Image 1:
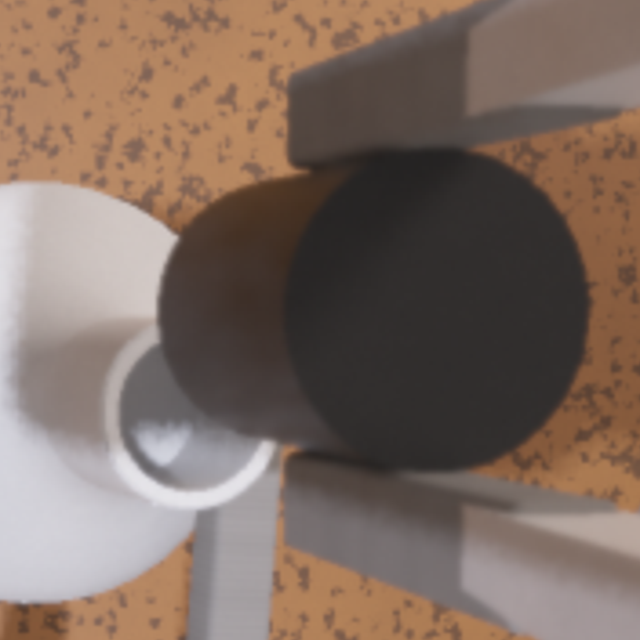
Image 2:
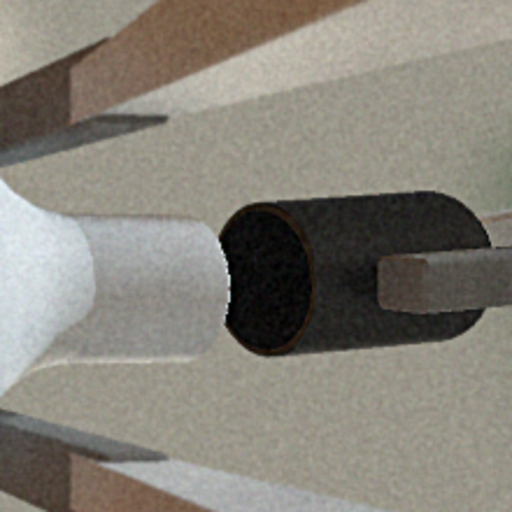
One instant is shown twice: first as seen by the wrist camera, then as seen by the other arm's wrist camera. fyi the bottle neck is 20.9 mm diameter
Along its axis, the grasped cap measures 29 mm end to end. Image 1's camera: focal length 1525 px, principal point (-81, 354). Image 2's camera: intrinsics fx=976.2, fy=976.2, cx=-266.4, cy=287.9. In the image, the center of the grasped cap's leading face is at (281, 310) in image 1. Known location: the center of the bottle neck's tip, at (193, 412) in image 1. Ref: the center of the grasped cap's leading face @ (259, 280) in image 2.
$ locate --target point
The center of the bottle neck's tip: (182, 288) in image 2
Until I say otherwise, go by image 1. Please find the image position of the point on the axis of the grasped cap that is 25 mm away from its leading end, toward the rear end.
(410, 310)
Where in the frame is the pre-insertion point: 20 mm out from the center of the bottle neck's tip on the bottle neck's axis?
(281, 424)
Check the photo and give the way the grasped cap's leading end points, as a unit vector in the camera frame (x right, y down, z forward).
[-0.16, -0.03, 0.99]
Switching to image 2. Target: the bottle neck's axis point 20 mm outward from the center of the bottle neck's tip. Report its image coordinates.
(307, 288)
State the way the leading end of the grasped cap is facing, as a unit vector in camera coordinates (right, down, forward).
[-0.99, 0.07, -0.15]
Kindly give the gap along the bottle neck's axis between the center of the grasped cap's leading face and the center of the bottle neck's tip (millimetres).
20.6 mm
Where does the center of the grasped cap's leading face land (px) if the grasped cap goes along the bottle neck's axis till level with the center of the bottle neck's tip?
(139, 279)
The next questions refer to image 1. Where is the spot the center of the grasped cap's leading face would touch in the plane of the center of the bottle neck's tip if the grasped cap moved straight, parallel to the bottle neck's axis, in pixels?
(190, 312)
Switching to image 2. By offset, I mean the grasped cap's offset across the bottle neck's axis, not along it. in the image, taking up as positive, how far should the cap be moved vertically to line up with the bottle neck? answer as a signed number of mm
-1.2 mm
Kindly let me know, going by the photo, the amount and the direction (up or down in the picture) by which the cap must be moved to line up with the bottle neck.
Down, 1.2 mm
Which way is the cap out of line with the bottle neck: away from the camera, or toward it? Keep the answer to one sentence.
It is out of line away from the camera.
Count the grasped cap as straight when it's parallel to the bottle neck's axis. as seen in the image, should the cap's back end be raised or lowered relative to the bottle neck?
it should be lowered.
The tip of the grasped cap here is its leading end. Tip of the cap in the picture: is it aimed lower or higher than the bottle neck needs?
lower
